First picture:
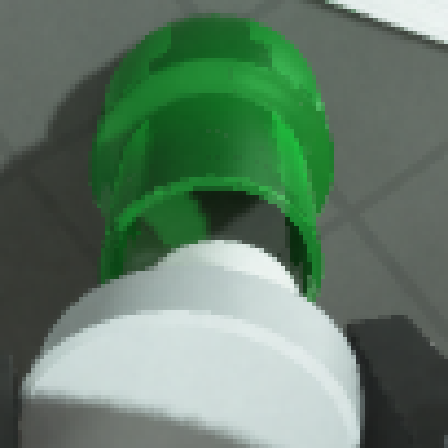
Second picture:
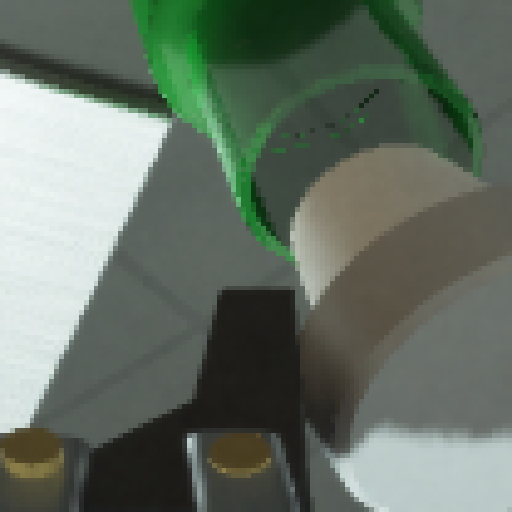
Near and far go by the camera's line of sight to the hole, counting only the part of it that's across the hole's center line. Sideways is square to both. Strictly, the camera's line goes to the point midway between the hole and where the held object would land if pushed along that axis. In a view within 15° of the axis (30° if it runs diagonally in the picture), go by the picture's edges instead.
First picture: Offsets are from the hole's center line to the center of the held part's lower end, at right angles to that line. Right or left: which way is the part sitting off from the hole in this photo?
right
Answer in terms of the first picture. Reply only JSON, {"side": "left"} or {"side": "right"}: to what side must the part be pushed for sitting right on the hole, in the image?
{"side": "left"}
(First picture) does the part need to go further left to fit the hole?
yes
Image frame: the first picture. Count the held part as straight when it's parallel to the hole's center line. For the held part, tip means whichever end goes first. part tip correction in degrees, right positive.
-6
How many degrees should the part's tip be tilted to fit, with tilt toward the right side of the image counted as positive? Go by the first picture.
-6°
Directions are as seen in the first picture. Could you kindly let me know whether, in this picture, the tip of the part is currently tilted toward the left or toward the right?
The tip is tilted toward the right.
